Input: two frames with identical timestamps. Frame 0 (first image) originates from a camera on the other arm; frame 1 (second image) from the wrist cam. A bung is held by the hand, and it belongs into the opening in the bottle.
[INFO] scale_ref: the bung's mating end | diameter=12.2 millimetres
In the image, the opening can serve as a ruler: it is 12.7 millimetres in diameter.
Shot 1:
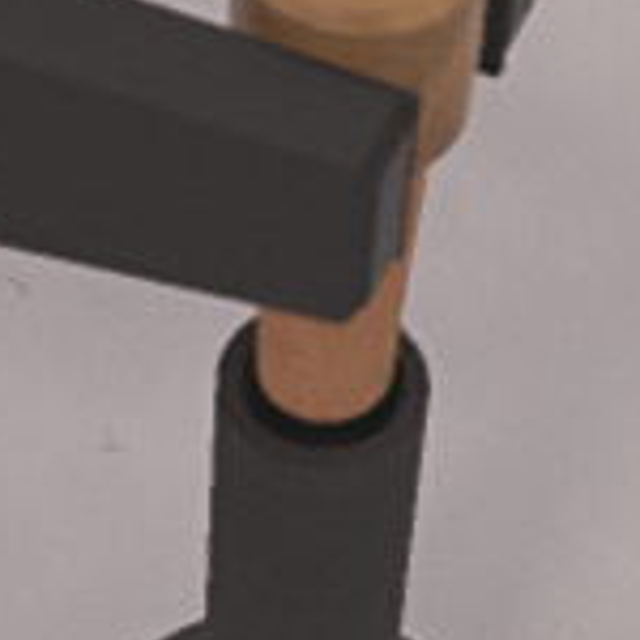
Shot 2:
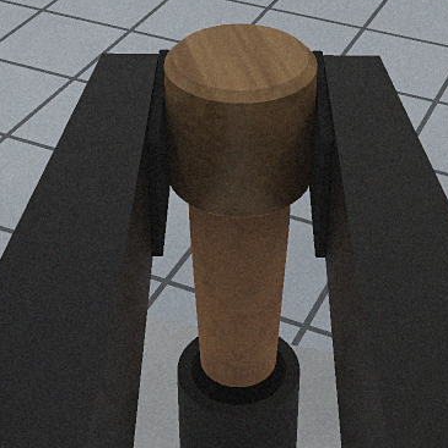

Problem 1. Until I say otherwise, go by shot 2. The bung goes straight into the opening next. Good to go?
Yes. It's lined up and straight, so push it straight in.
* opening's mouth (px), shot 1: (322, 382)
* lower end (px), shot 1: (324, 367)
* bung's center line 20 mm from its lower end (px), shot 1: (339, 194)
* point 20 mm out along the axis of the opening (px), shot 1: (337, 210)
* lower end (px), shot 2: (238, 358)
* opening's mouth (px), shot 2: (238, 368)
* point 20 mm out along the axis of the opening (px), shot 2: (239, 253)
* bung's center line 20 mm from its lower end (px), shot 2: (239, 242)
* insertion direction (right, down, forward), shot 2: [-0.01, 0.86, 0.51]
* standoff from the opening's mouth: 1.8 mm
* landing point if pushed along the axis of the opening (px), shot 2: (238, 368)
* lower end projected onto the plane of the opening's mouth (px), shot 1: (323, 381)
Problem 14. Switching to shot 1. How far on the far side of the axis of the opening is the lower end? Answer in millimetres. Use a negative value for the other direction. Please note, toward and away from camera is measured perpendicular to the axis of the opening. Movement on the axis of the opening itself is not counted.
0.0
